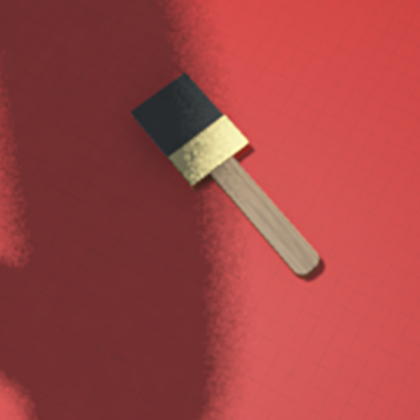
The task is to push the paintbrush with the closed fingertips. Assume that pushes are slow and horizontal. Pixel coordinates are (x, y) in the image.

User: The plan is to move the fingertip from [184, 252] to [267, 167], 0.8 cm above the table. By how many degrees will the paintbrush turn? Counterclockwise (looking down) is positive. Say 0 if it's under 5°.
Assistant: 26
